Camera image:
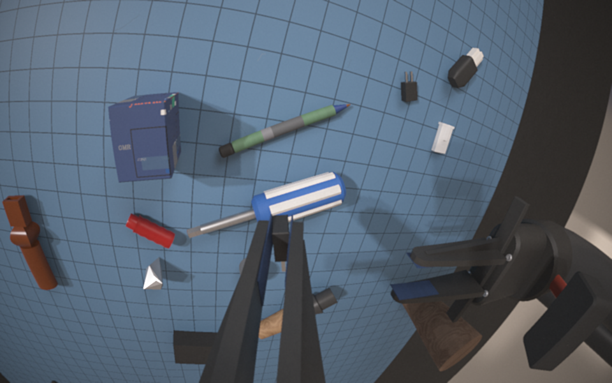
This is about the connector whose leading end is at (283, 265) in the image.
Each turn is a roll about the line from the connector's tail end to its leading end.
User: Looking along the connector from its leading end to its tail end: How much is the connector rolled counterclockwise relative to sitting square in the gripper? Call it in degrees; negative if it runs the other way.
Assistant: -7

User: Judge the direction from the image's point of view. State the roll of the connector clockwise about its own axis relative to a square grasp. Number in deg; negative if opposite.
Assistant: -7
